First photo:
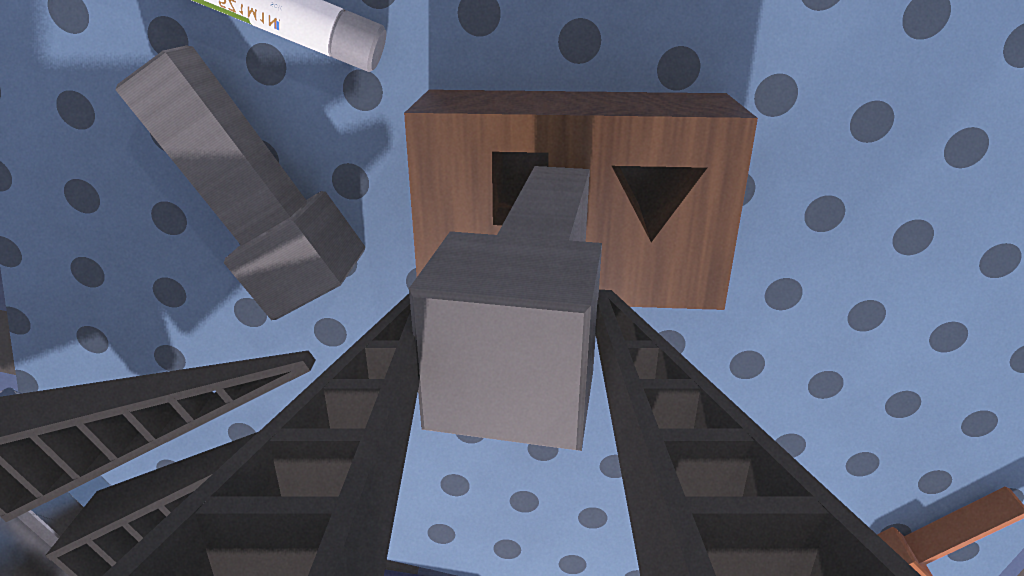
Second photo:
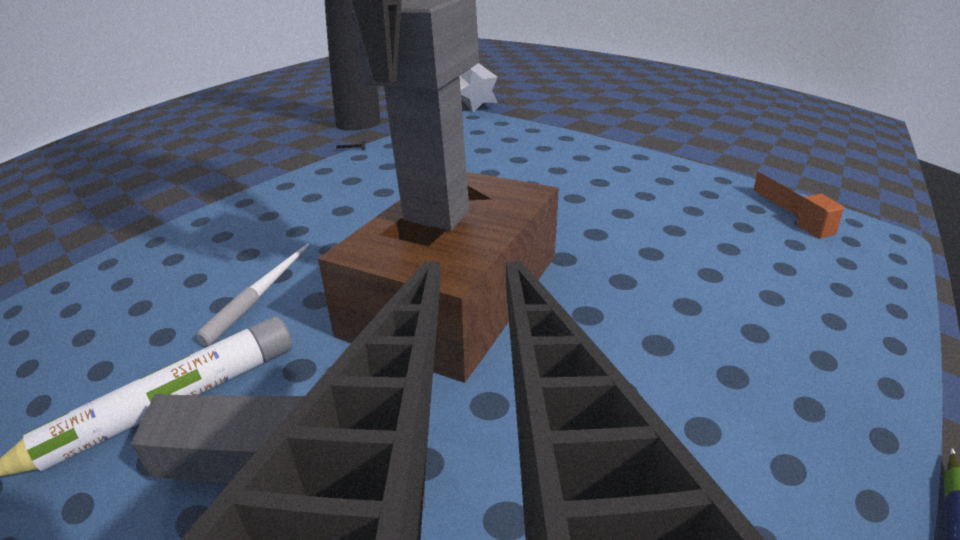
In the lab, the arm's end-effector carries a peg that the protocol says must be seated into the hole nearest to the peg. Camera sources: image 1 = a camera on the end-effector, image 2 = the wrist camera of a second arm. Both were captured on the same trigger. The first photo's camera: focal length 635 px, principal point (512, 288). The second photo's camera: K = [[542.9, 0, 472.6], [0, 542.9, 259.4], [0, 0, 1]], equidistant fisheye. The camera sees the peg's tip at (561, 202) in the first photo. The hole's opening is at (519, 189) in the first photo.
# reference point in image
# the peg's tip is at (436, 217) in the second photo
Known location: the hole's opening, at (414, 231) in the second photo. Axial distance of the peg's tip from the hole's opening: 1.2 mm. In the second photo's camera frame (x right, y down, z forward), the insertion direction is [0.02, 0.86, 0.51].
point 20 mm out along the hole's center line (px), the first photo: (515, 213)
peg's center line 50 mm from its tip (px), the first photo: (532, 280)
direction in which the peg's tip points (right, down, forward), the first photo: [0.19, -0.46, 0.87]
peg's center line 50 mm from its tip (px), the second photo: (423, 100)
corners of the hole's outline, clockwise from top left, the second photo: (378, 234), (401, 217), (449, 227), (428, 246)
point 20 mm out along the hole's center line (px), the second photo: (410, 183)
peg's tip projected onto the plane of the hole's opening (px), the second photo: (436, 220)
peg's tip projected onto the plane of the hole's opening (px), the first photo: (561, 201)

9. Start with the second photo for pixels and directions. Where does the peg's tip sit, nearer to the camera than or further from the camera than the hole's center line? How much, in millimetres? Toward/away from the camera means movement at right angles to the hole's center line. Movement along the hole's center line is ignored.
further, 8.6 mm

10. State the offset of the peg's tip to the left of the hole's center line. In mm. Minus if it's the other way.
-9.2

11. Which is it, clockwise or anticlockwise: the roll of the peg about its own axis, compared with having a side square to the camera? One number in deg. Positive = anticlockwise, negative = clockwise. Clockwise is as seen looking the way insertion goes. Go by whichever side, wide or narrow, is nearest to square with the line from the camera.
-33

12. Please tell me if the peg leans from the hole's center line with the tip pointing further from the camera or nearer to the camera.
further

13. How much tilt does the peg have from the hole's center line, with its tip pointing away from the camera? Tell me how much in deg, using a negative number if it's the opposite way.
7
